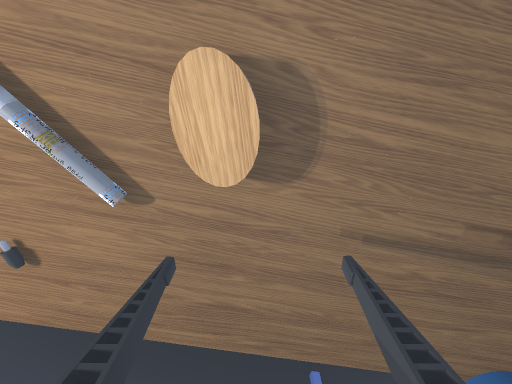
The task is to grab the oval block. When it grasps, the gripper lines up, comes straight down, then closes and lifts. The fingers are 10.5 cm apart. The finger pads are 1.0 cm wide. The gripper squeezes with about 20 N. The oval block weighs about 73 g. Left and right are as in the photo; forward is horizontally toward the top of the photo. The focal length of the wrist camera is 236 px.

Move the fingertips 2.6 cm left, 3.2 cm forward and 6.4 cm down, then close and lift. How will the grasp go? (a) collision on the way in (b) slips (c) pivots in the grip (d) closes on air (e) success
b

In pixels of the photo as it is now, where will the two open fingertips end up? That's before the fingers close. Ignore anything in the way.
(163, 179) and (291, 178)

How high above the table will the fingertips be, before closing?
1.3 cm

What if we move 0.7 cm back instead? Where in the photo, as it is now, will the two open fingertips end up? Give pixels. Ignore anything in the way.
(177, 271) and (340, 271)

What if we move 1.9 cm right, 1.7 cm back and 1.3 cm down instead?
(211, 269) and (360, 268)

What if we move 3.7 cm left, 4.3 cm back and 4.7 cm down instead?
(157, 264) and (275, 263)

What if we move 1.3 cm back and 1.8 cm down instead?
(185, 260) and (331, 259)

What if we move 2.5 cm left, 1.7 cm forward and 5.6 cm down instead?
(163, 199) and (292, 198)

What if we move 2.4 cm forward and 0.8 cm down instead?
(173, 223) and (343, 222)

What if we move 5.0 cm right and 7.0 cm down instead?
(255, 209) and (372, 209)

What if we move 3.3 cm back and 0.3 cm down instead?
(183, 297) and (333, 296)
